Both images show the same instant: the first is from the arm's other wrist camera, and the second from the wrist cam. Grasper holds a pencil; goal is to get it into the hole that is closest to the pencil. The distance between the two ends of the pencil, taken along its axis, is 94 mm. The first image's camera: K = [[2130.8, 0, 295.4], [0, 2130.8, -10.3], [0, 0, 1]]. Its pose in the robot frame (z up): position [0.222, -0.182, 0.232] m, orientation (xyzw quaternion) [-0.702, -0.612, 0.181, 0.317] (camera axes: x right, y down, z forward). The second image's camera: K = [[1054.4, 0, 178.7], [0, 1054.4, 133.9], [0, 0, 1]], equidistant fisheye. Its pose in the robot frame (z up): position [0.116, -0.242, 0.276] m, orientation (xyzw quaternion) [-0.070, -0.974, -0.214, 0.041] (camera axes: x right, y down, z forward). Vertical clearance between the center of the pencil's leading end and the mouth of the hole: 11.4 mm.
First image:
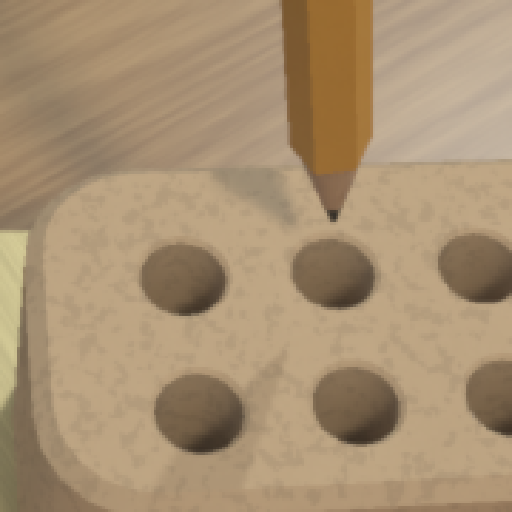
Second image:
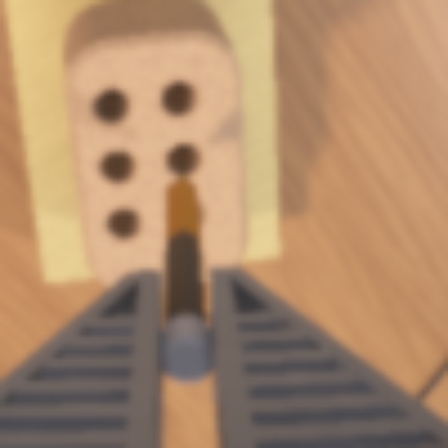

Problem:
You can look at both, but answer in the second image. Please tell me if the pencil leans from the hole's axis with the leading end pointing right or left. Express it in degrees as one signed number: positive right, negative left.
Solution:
3
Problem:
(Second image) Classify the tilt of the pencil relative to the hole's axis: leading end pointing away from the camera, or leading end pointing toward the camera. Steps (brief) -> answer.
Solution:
Leading end at (181, 174)
50 mm back along its center line: (184, 254)
If it were straight, that would be at (211, 294)
The difference has a component of 43.3 px toward the camera
At about 4.58 px/mm, that's 43.3 / 4.58 = 9.5 mm
Its rear end leans asin(9.5 / 50) = 11° that way, so its leading end points away from the camera
Answer: Away
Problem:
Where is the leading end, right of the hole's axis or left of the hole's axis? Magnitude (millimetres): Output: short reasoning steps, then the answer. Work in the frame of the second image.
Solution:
Leading end at (181, 174), hole at (183, 160)
Gap along the axis ≈ 11.4 mm
Pushed straight in, it lands at (176, 153)
Its miss has a component of 5.4 px left
Scale that way ≈ 4.22 px/mm
Offset = 5.4 / 4.22 = 1.3 mm
Answer: 1.3 mm left
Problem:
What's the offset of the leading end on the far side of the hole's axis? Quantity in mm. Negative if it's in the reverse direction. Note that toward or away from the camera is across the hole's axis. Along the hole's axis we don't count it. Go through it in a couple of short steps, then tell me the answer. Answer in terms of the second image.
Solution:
The second image: leading end at (181, 174), hole at (183, 160)
The first image: leading end at (333, 219), hole at (333, 270)
Let g be the gap along the axis, d the offset away from the second image's camera, and s the offset to the right in the second image
s ≈ -1.3 mm
In the second image it looks 3.1 mm out along the axis: 0.45 g + 0.89 d + 0.01 s = 3.1
In the first image it looks -1.3 mm across the axis (right is positive): 0.87 d - 0.49 s = -1.3
Solving: g = 11.3 mm, d = -2.2 mm
Answer: -2.2
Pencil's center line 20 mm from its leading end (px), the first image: (329, 109)
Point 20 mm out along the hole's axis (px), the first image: (364, 151)
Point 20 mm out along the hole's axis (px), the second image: (193, 199)
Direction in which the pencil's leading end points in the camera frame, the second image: [-0.01, -0.25, 0.97]
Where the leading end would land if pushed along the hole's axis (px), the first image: (317, 284)
